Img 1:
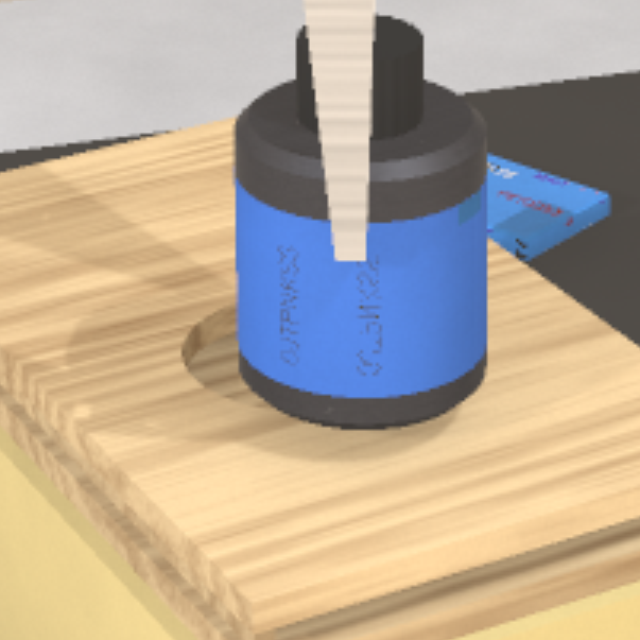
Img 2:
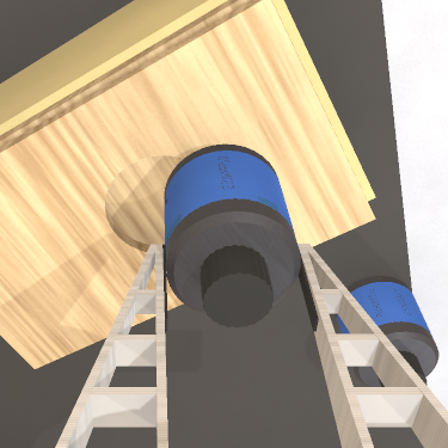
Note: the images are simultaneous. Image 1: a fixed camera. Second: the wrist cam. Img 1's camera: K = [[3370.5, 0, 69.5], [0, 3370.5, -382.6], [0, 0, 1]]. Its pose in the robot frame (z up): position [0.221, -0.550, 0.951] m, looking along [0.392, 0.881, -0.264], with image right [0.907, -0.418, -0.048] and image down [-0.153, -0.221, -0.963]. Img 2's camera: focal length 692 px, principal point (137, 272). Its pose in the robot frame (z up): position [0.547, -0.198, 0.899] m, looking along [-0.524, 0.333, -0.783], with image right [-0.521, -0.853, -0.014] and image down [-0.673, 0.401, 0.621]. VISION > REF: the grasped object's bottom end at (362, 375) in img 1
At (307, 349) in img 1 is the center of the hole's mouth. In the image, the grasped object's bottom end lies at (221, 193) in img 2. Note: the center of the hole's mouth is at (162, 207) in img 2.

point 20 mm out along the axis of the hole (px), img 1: (303, 228)
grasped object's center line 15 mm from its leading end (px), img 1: (361, 282)
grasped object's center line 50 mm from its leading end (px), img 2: (237, 293)
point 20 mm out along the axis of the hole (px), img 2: (163, 243)
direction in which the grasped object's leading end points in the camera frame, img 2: [0.02, -0.61, 0.79]
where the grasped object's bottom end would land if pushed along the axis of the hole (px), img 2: (219, 184)
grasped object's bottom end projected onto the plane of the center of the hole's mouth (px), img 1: (363, 408)
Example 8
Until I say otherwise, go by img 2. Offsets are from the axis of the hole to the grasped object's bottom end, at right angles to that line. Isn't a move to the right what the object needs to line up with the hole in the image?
No
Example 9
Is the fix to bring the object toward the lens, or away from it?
Away from the lens, 6.7 mm.
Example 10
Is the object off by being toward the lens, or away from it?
Toward the lens, 6.7 mm.
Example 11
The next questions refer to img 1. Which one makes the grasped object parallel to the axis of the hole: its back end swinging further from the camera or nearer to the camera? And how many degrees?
0 degrees
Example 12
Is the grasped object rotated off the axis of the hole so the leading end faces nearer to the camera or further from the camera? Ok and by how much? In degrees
0 degrees
